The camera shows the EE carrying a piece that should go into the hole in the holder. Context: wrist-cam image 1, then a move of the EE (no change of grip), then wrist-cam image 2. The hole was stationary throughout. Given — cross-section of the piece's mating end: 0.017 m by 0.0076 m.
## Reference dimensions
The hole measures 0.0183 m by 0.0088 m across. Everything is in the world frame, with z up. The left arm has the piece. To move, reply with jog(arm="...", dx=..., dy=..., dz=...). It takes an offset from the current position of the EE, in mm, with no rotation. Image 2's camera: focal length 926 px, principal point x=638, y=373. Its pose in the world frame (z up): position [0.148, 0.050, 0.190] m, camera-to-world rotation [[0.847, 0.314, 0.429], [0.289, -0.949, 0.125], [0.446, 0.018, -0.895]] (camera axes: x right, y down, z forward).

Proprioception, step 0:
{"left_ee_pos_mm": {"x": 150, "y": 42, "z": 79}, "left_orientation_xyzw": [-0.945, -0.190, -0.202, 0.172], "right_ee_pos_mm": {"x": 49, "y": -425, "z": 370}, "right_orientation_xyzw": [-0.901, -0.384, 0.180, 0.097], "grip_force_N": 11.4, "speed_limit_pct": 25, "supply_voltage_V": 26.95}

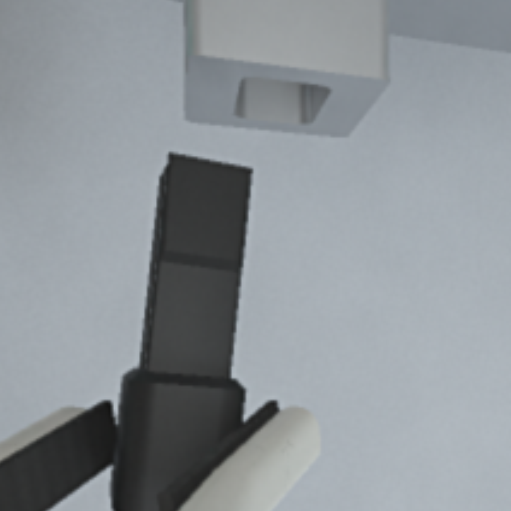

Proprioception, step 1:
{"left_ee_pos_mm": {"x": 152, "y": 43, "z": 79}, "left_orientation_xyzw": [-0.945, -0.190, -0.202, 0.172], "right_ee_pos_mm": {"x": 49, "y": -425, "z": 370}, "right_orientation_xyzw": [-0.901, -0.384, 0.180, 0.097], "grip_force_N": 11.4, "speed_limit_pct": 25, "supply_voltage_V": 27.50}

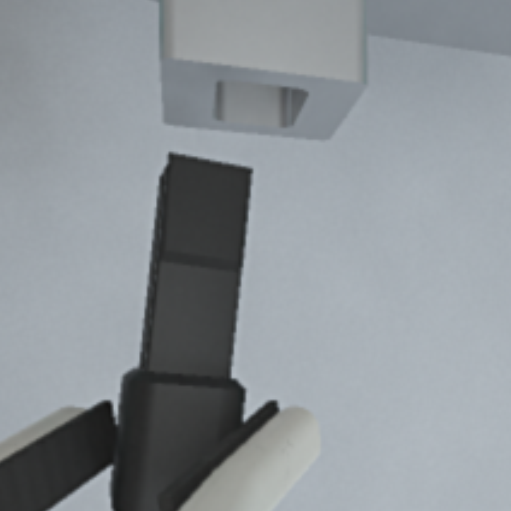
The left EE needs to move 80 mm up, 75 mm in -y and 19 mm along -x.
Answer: jog(arm="left", dx=-19, dy=-75, dz=80)
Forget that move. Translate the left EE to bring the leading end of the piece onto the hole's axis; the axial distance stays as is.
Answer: jog(arm="left", dx=5, dy=2, dz=-2)
